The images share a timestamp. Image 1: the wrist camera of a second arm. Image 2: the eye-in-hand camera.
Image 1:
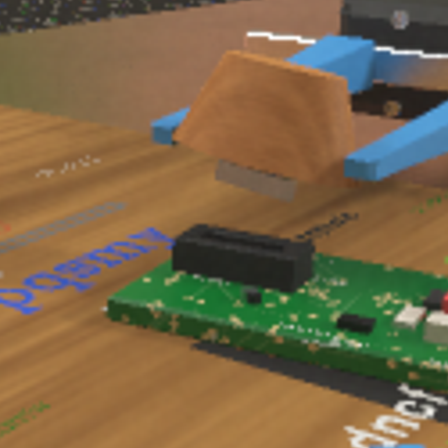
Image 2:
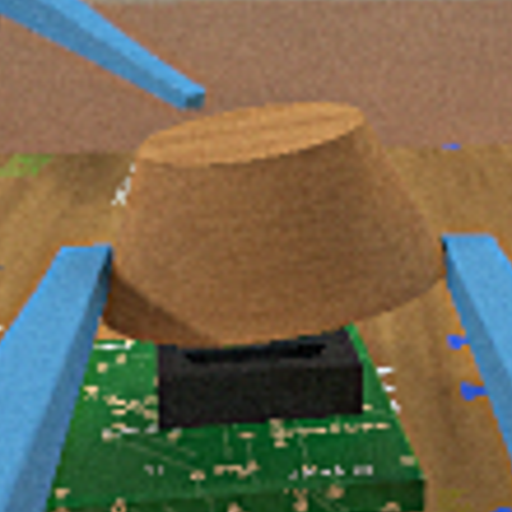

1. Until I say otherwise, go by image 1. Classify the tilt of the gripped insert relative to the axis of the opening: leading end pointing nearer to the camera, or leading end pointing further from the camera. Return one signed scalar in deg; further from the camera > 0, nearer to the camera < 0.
-5.3
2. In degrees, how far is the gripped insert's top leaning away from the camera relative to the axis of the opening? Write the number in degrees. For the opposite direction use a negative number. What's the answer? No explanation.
5.3
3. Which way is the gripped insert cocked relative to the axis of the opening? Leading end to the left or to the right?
Left
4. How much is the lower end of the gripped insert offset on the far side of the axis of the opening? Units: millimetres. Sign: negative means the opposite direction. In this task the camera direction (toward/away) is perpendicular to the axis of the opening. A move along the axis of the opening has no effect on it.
13
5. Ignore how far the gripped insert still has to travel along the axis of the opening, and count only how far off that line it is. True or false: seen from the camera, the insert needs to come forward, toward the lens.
True
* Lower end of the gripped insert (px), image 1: [256, 190]
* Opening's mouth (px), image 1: [243, 240]
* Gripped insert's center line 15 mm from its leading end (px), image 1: [271, 126]
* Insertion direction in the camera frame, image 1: [-0.01, 0.94, 0.34]
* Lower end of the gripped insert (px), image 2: [282, 330]
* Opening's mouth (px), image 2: [255, 351]
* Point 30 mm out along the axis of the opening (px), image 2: [248, 151]
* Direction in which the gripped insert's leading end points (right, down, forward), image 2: [0.14, 0.93, 0.34]
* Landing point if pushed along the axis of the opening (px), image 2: [283, 386]
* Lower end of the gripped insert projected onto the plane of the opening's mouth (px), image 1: [254, 223]
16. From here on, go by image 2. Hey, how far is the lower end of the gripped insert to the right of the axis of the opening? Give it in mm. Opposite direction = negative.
4
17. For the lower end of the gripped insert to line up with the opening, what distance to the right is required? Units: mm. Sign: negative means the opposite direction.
-4
